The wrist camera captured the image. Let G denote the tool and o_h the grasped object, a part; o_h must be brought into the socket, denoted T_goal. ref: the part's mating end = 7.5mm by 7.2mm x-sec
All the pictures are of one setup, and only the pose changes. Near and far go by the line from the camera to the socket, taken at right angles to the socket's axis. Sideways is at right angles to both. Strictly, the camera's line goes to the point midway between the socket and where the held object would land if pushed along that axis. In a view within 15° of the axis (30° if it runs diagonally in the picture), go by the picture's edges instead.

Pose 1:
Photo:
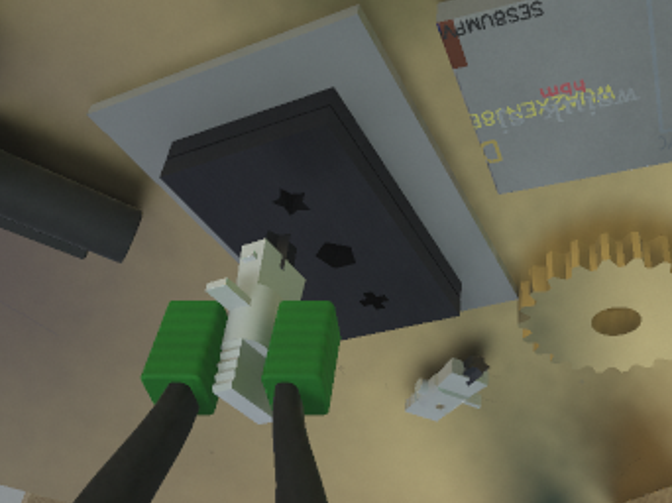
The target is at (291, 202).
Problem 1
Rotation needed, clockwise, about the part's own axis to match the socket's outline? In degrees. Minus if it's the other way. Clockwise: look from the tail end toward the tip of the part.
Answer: 2

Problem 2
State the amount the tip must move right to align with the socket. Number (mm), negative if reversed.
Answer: 1

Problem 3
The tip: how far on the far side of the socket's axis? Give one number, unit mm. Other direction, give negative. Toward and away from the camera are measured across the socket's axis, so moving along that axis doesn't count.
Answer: -1

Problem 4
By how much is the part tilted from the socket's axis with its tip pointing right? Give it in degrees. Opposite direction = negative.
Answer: -1
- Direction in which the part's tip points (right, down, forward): [0.01, -0.84, 0.54]

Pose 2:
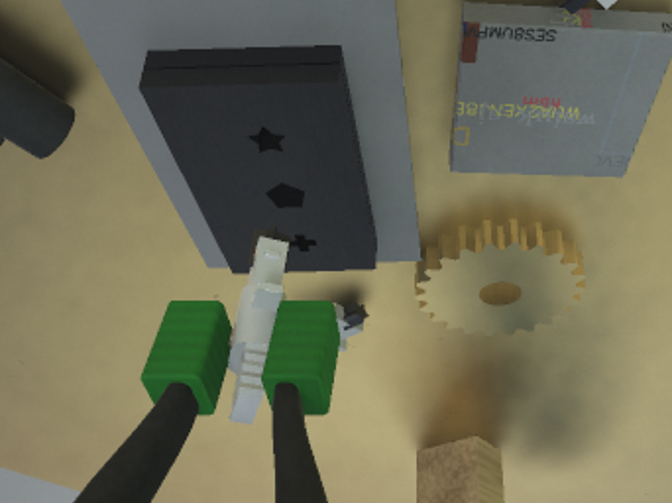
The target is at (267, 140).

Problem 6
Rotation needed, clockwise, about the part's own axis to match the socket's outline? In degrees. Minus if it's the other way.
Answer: -23

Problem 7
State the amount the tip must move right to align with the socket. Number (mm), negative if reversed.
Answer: -3

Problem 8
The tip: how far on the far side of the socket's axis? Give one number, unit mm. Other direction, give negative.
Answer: -2

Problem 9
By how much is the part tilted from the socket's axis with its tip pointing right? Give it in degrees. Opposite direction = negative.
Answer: 2
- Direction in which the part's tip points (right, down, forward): [-0.01, -0.88, 0.48]

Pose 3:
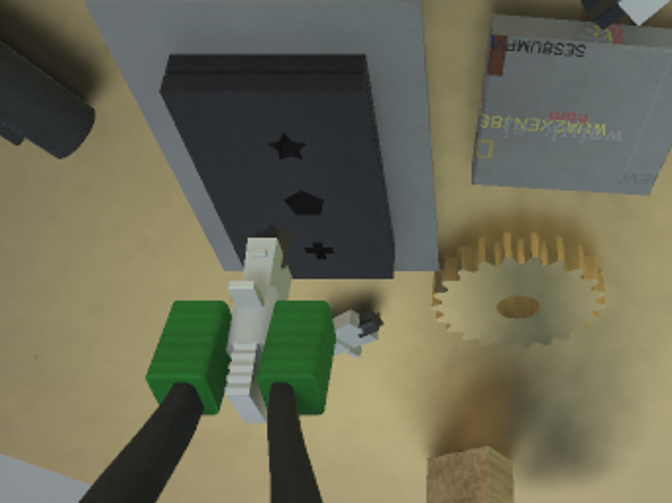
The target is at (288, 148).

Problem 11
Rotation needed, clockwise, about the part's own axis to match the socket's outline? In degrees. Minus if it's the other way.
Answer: 0

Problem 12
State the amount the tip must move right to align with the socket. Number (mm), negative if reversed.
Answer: 0

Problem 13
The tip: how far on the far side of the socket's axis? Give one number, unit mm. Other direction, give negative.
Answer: 0

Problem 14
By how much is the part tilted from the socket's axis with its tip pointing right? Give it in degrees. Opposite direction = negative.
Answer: 0
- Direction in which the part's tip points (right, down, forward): [0.00, -0.88, 0.47]

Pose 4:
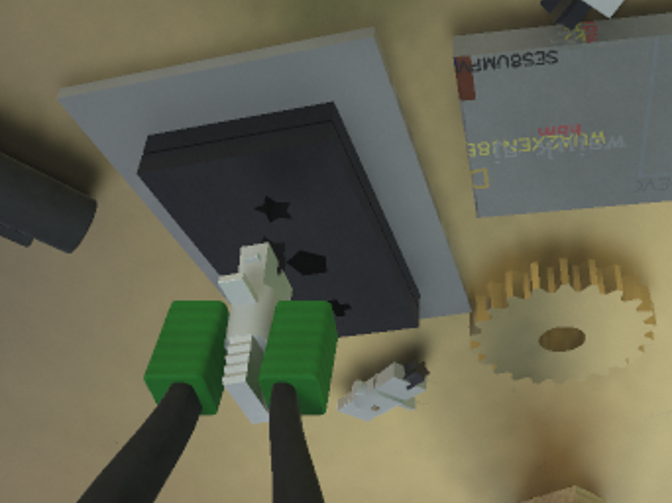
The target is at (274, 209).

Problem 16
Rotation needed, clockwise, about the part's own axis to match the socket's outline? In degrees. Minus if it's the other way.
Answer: -3

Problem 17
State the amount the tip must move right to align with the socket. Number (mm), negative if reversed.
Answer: 0

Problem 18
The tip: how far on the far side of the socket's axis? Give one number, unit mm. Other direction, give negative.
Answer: 1

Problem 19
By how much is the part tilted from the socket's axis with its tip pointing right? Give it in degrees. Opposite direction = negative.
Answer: -1
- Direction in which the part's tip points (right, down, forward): [-0.07, -0.79, 0.61]

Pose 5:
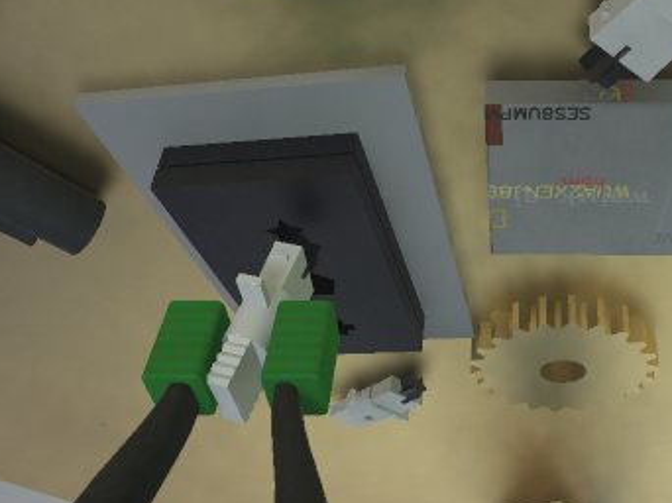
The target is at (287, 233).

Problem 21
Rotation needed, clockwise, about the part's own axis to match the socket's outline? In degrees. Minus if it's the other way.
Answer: -8

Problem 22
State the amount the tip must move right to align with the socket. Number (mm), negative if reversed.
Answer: -4

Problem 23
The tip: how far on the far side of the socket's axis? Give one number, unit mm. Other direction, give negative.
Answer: -2

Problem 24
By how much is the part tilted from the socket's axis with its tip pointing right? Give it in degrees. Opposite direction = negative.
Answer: 12
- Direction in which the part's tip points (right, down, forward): [0.24, -0.80, 0.56]

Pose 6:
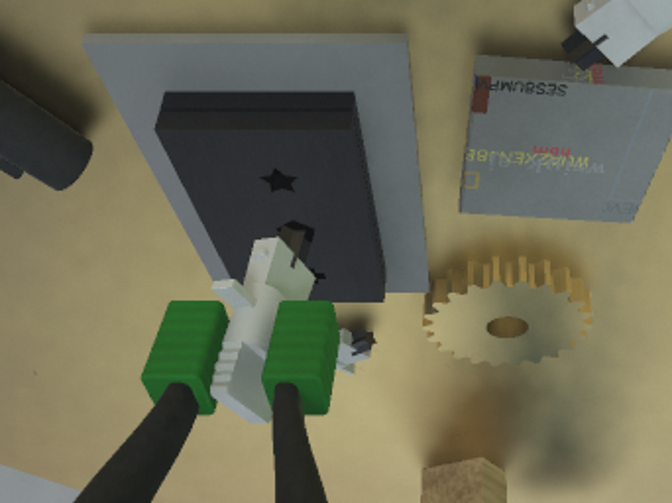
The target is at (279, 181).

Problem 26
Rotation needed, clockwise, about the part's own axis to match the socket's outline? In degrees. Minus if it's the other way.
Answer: 21

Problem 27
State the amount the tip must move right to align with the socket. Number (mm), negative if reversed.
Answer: -5

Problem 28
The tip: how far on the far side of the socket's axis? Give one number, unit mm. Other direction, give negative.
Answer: -9

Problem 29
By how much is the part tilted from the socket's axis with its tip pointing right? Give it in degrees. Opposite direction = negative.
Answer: 8
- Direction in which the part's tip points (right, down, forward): [0.14, -0.87, 0.47]

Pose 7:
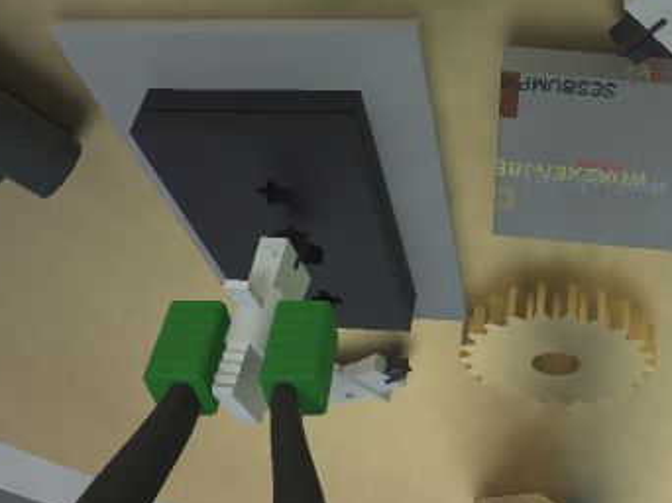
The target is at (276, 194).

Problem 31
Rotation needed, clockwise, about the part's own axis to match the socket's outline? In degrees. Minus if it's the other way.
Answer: 3

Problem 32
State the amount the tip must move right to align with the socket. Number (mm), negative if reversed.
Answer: -6

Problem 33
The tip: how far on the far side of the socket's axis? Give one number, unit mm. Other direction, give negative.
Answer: 8

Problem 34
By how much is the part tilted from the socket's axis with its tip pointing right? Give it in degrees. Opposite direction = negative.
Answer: 3
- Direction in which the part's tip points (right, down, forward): [0.16, -0.88, 0.45]

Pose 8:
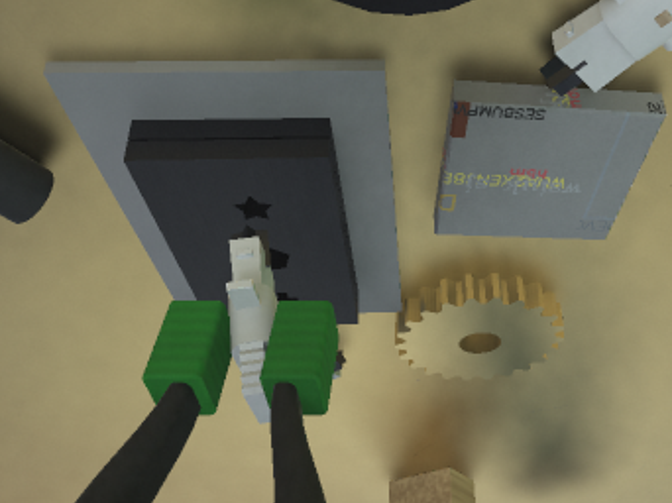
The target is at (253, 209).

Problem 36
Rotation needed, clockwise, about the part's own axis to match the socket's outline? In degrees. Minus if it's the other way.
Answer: 1

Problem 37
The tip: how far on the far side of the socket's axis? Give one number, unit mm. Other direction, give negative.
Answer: -8

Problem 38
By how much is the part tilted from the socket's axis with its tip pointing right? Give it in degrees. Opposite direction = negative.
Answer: -7
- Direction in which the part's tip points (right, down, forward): [-0.19, -0.87, 0.45]
